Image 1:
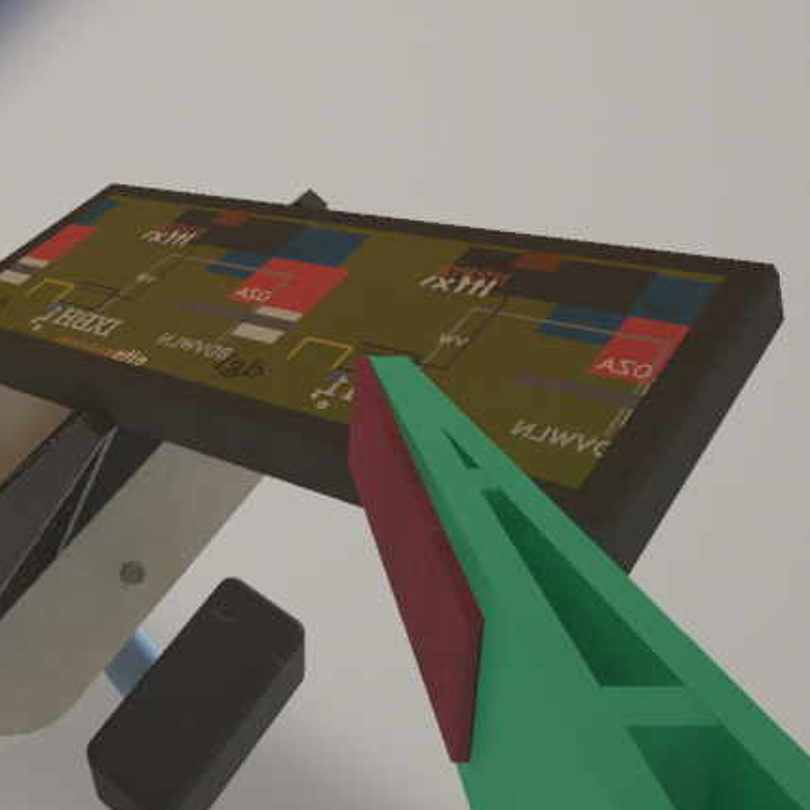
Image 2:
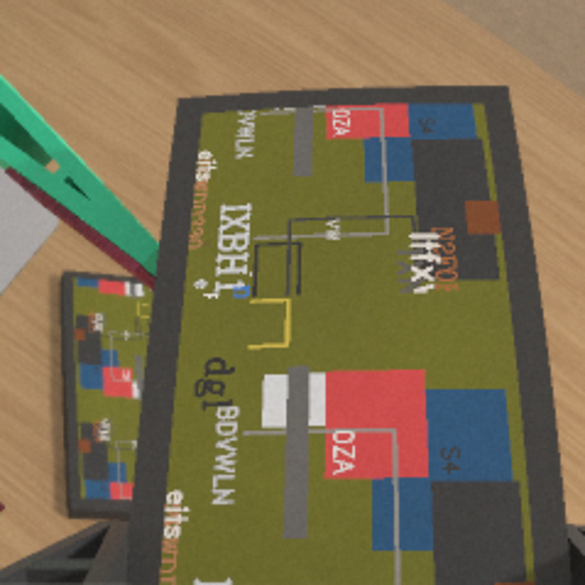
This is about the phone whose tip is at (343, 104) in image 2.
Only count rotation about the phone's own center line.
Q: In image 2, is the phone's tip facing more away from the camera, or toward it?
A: away
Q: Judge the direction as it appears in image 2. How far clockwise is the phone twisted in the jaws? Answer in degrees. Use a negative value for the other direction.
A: -6.7
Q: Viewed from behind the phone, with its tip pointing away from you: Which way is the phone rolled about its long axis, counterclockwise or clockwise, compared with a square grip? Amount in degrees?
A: counterclockwise, 6.7°
